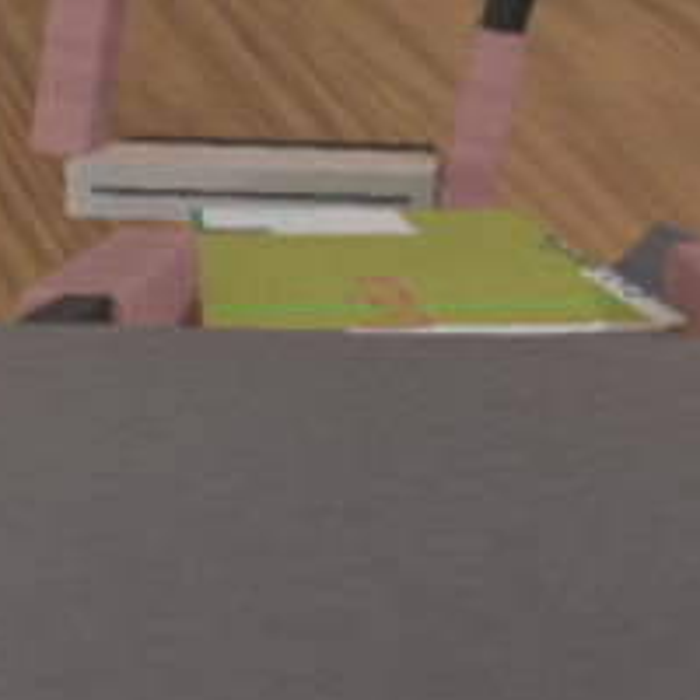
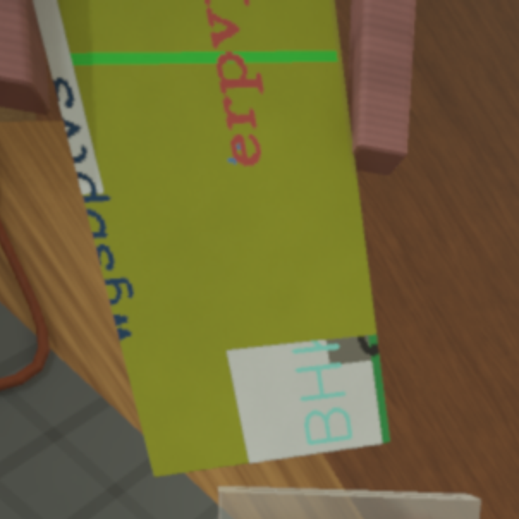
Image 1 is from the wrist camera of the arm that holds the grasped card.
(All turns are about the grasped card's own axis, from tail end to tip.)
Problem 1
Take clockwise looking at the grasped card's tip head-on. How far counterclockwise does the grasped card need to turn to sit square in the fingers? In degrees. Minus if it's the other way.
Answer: 0
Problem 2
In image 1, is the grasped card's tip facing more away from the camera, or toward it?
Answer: Away
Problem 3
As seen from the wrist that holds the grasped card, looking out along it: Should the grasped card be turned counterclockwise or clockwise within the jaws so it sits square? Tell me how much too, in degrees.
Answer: 0°
